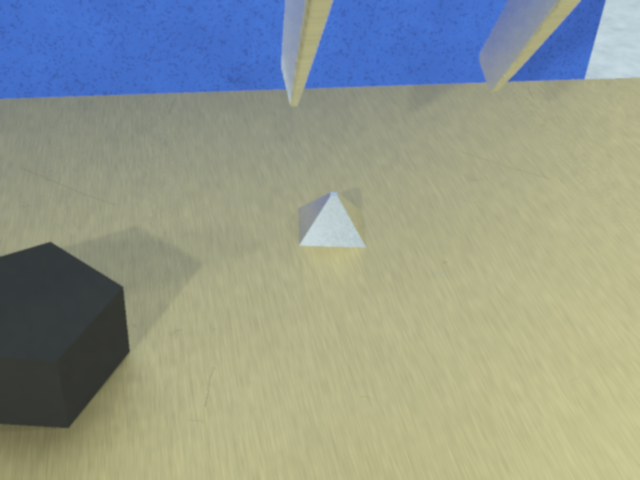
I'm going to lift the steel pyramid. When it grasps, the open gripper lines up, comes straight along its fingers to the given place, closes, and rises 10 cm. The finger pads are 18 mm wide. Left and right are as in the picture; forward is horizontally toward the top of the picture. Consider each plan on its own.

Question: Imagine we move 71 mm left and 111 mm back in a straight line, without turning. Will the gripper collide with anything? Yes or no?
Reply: No

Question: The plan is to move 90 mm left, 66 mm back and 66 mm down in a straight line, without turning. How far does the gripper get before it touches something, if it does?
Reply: About 109 mm
